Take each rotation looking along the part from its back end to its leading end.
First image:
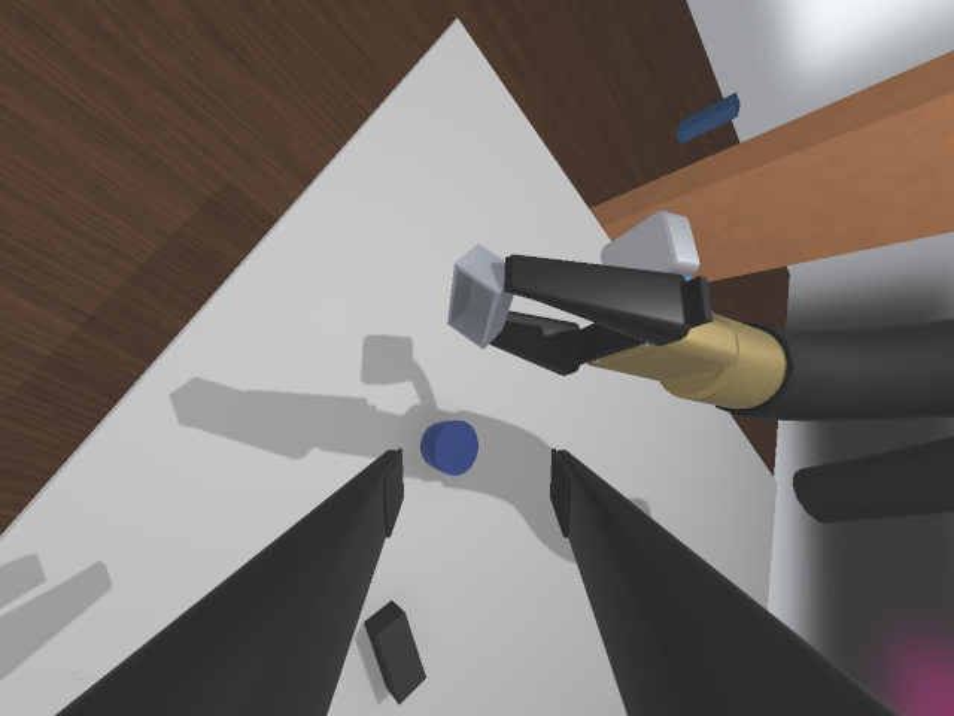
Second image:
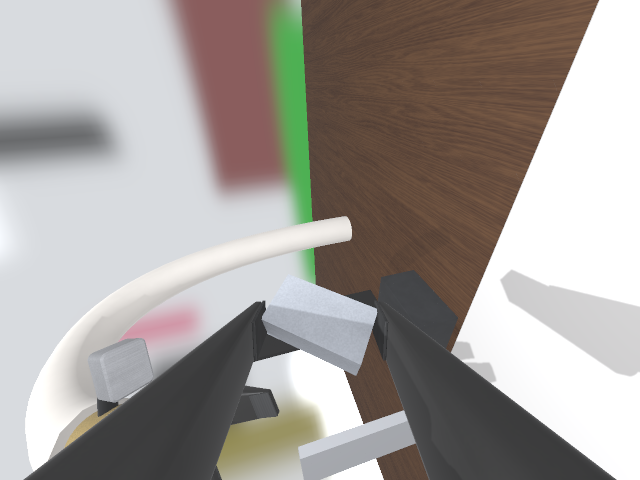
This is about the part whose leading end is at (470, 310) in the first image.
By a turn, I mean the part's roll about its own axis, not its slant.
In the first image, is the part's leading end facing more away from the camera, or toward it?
toward

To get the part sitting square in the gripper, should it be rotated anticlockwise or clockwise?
anticlockwise

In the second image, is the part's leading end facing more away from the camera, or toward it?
away
